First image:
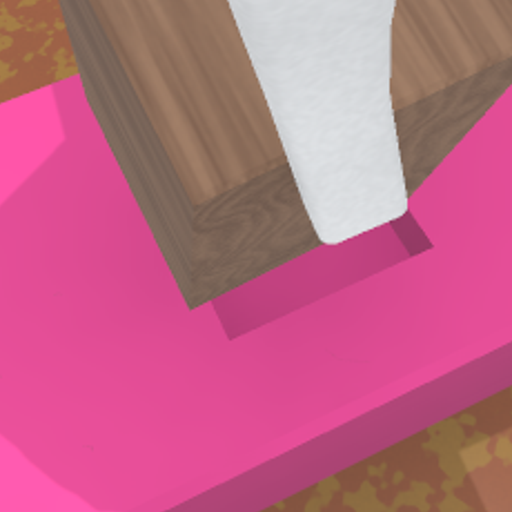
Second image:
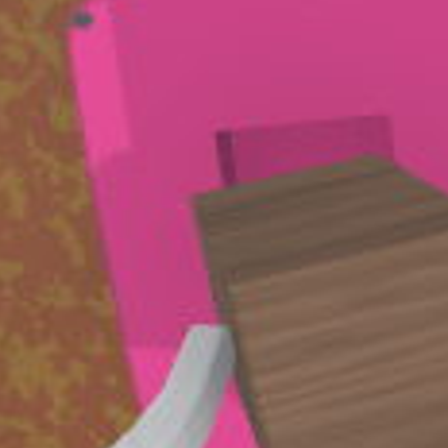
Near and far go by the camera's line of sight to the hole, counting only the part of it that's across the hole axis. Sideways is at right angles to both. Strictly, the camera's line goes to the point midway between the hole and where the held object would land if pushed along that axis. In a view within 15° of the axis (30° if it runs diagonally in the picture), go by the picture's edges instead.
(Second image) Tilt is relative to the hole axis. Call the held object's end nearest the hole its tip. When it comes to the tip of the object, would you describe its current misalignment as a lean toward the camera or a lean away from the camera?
Away
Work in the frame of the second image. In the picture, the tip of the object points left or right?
left
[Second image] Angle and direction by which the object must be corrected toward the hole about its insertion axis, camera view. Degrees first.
3° clockwise
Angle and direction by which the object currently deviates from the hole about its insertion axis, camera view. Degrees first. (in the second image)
3° counterclockwise
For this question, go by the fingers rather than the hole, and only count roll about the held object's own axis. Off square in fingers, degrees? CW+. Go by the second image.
-9°
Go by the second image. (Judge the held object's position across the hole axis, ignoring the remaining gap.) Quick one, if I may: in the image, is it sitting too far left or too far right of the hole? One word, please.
right
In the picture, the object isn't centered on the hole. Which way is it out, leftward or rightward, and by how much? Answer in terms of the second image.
Rightward, 2.6 mm
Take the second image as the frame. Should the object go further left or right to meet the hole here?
left
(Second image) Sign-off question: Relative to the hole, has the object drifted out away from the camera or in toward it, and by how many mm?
Out away from the camera, 4.8 mm
